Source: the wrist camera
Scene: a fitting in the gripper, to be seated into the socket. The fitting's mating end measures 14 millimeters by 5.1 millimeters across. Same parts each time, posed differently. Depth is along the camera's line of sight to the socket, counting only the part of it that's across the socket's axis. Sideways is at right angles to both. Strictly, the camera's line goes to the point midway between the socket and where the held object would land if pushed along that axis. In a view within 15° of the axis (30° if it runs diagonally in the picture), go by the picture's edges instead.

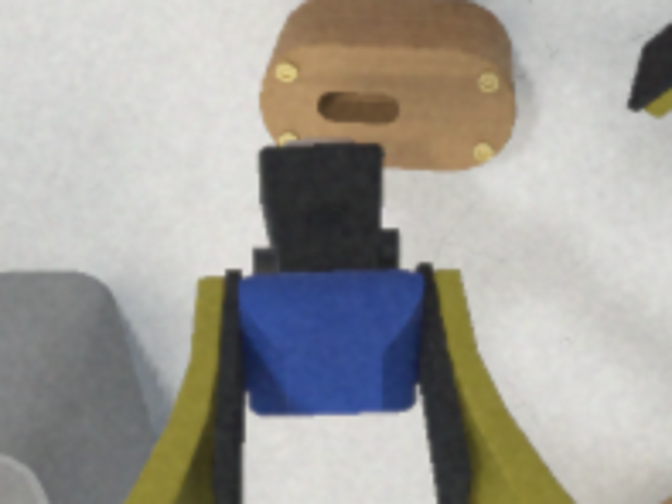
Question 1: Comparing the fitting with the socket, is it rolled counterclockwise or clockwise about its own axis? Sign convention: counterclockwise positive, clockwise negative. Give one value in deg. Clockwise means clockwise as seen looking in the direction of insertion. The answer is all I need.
0
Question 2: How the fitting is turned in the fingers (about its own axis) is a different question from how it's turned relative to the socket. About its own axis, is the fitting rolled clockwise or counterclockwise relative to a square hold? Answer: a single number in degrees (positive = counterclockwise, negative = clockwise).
0
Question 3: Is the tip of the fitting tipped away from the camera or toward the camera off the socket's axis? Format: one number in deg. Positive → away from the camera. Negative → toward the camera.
2
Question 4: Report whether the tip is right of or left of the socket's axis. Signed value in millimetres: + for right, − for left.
-5.0
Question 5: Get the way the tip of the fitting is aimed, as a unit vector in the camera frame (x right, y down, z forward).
[-0.07, -0.58, 0.81]

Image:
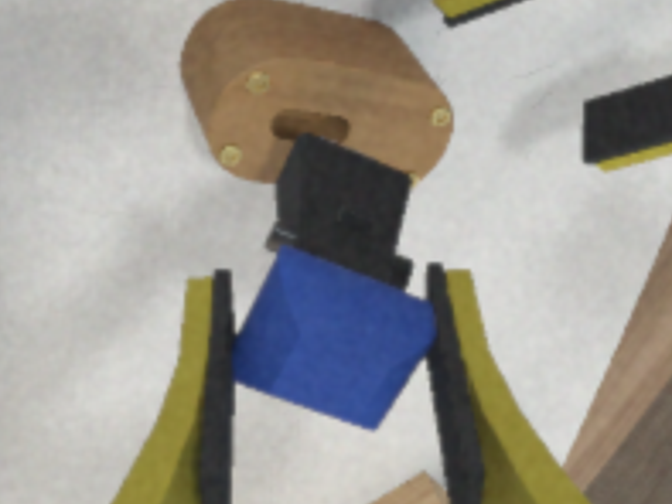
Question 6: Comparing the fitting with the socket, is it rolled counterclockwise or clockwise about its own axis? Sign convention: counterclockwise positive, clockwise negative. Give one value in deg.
-2
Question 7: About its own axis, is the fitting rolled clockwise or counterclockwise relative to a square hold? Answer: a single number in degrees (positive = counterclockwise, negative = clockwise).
-24
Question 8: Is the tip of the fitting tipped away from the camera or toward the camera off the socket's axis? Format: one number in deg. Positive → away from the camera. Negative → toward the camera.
16
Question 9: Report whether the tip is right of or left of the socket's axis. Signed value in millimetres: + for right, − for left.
2.4
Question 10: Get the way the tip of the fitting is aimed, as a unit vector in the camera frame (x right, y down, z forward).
[0.02, -0.55, 0.83]

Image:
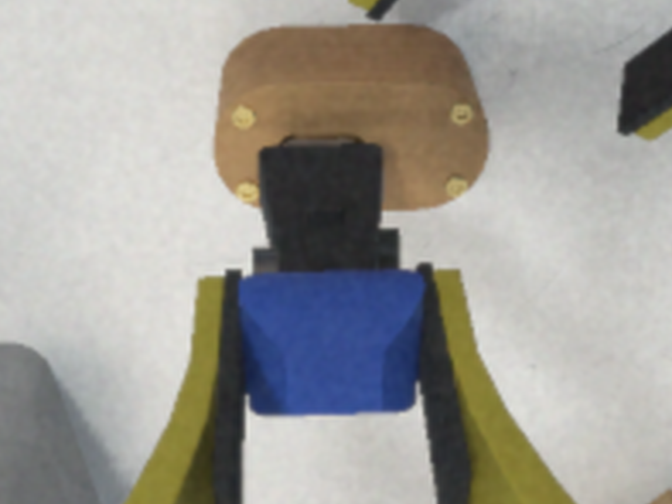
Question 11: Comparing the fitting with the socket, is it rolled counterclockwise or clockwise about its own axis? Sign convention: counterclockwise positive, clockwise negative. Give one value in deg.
0
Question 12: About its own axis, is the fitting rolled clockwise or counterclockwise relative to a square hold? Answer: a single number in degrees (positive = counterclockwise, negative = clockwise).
0
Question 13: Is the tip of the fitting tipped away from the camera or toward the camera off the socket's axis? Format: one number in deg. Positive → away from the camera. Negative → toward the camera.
0
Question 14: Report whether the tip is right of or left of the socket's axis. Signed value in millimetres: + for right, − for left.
-0.3
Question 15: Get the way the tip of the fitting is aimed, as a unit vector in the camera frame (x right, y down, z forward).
[-0.07, -0.58, 0.81]

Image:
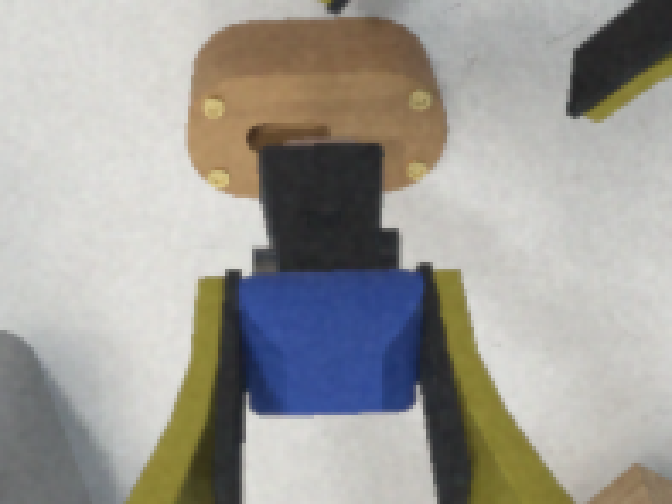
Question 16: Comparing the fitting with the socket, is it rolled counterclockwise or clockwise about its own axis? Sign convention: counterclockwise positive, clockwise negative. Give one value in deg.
0
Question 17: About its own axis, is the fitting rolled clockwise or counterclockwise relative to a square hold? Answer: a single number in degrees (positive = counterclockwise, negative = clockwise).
0
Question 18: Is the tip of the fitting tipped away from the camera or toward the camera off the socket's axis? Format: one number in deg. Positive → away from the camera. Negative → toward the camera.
0
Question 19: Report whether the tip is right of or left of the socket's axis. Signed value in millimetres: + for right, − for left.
5.2
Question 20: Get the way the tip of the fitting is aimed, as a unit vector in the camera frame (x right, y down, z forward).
[-0.07, -0.58, 0.81]

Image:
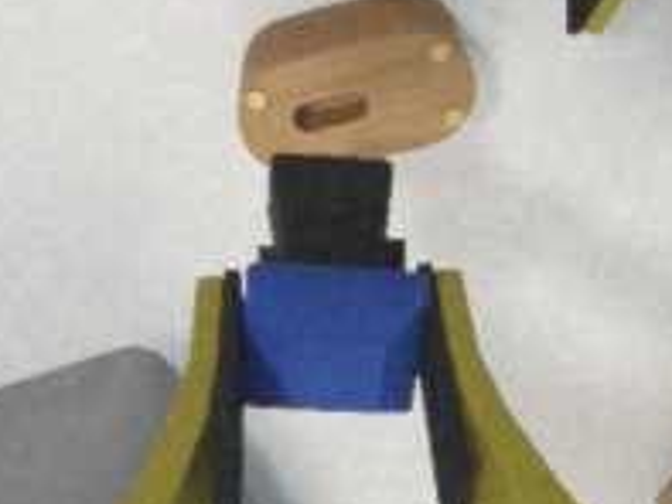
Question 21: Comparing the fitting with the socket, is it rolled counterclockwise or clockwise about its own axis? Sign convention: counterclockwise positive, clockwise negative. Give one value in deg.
-19
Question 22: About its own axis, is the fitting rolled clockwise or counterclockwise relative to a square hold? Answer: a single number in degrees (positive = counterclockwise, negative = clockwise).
-5
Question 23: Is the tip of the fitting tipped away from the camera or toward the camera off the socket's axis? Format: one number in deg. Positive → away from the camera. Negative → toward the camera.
3
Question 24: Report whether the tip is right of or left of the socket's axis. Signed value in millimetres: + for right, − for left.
-0.8
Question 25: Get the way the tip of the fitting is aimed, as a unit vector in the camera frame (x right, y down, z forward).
[-0.04, -0.52, 0.85]

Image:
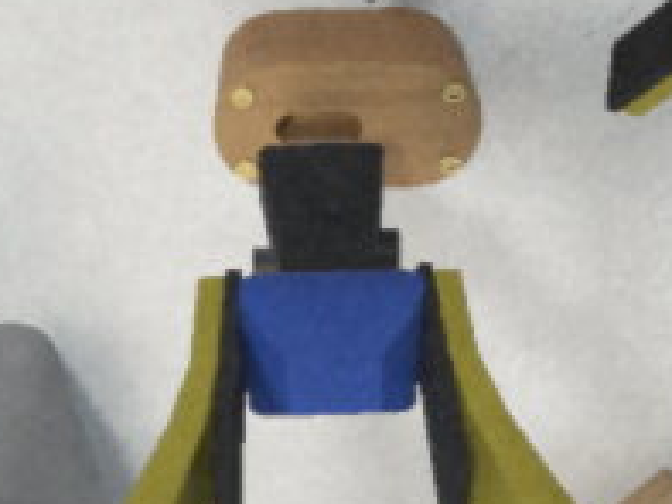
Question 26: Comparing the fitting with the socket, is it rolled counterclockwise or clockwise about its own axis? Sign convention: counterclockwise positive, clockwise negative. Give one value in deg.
0
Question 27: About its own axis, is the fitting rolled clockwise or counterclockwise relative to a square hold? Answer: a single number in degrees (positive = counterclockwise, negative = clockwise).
0
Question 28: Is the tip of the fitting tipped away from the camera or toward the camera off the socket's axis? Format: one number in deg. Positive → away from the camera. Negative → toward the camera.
0
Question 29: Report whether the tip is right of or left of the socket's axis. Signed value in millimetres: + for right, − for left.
0.0
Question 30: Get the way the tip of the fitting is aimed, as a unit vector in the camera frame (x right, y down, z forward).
[-0.07, -0.58, 0.81]

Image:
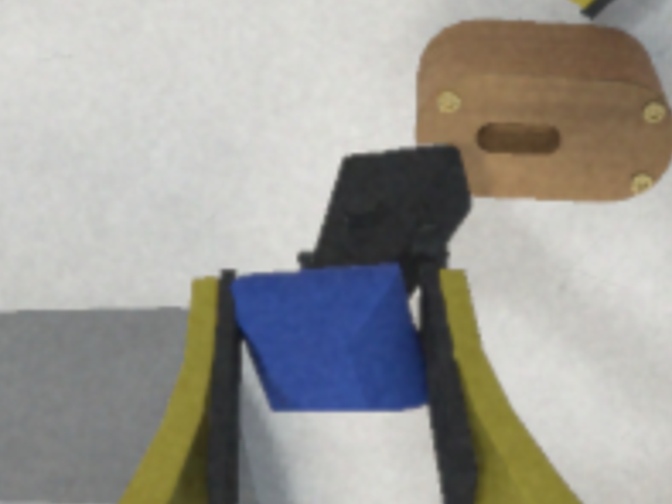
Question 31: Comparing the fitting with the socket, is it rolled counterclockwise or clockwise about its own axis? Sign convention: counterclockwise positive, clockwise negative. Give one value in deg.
16
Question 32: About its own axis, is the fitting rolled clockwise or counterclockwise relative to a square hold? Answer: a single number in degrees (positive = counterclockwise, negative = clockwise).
16
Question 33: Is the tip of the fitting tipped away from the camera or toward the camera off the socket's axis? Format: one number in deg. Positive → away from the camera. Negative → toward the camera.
2
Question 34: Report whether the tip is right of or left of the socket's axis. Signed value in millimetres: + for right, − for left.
-17.2
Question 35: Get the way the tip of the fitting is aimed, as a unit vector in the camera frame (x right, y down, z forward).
[0.27, -0.55, 0.79]
